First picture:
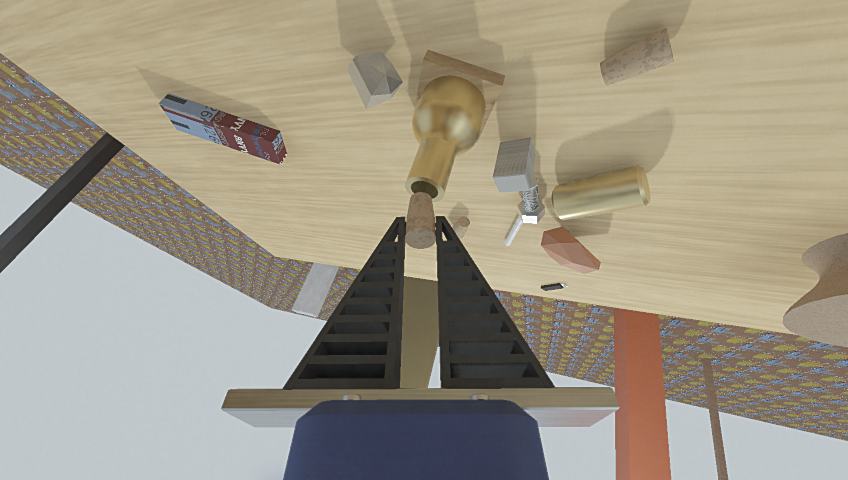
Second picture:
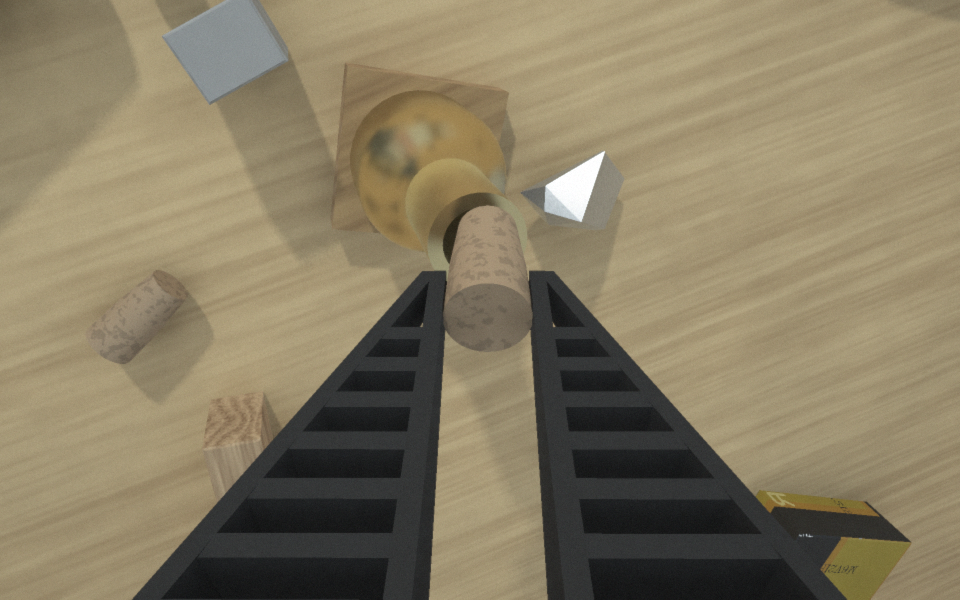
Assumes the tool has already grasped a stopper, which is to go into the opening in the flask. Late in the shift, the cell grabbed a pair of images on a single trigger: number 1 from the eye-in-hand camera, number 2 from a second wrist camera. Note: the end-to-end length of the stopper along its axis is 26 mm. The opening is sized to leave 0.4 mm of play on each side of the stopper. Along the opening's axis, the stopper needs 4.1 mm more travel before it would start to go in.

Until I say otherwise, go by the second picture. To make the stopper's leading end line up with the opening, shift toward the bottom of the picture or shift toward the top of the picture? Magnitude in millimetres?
3.8 mm down
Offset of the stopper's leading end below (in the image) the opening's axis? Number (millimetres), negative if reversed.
-3.8
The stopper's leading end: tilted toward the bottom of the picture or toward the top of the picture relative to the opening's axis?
up
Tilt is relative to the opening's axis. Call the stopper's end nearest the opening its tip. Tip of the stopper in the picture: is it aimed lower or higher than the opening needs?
higher
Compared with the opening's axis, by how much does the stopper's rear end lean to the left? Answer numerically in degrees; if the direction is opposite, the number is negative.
15.2
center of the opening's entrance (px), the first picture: x=424, y=190
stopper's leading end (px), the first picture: x=420, y=200
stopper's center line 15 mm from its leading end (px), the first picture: x=420, y=221
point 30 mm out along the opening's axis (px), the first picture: x=407, y=239
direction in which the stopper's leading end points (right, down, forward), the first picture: [0.00, -0.75, 0.67]
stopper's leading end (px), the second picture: x=487, y=231
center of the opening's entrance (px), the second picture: x=478, y=242
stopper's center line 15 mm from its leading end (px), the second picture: x=487, y=277
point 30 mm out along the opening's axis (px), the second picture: x=525, y=307
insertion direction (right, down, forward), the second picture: [-0.26, -0.43, 0.86]
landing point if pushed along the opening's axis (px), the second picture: x=482, y=224
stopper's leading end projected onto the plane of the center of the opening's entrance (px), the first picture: x=423, y=194
